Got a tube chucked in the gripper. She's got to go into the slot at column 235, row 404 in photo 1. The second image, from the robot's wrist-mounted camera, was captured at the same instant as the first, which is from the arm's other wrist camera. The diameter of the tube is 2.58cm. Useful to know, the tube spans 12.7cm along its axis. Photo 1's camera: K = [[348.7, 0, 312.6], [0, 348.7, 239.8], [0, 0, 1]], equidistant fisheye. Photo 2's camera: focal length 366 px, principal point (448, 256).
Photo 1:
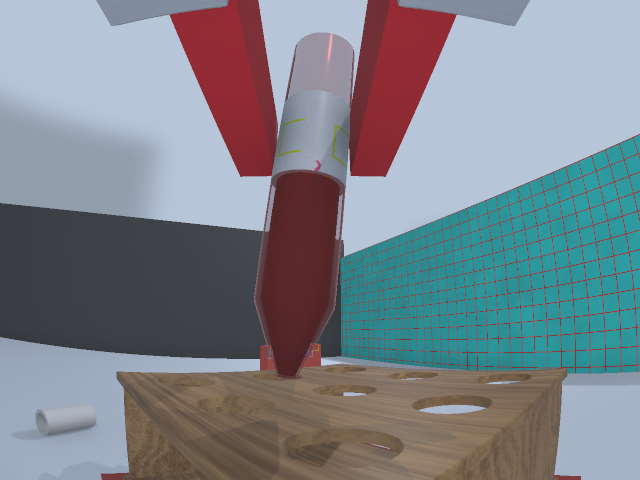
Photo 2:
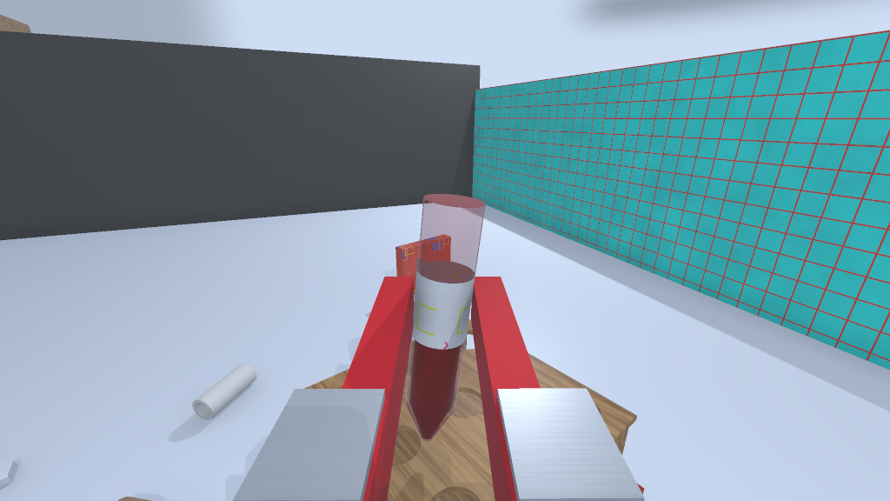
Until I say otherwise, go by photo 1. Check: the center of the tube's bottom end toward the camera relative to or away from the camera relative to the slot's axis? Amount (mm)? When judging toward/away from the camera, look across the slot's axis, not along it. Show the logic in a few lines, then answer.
Photo 1: tip at (286, 376), slot at (235, 404)
Photo 2: tip at (426, 436), slot at (396, 444)
Let g be the gap along the axis, d the offset away from photo 1's camera, and s the offset to the right in photo 1
s ≈ 16.4 mm
In photo 1 it looks 8.9 mm out along the axis: 0.97 g + 0.22 d - 0.02 s = 8.9
In photo 2 it looks 1.6 mm out along the axis: 0.68 g + 0.73 d - 0.01 s = 1.6
Solving: g = 11.4 mm, d = -8.2 mm
=> Toward, 8.2 mm

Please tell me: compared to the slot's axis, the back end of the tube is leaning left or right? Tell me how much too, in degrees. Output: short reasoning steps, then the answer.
Tip at (286, 376)
50 mm back along its center line: (303, 223)
If it were straight, that would be at (287, 222)
The difference has a component of 15.6 px right
At about 3.0 px/mm, that's 15.6 / 3.0 = 5.2 mm
Its back end leans asin(5.2 / 50) = 6° that way, so its tip points left
=> Right, 6°

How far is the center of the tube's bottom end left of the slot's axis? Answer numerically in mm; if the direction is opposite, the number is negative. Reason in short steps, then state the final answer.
Tip at (286, 376), slot at (235, 404)
Gap along the axis ≈ 11.3 mm
Pushed straight in, it lands at (286, 411)
Its miss has a component of 50.7 px right
Scale that way ≈ 3.08 px/mm
Offset = 50.7 / 3.08 = 16.5 mm
=> -16.5
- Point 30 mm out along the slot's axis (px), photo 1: (236, 317)
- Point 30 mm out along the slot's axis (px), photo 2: (393, 400)
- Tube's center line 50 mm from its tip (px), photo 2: (436, 357)
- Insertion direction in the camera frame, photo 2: [-0.01, 0.94, 0.35]
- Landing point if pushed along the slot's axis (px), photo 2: (427, 452)
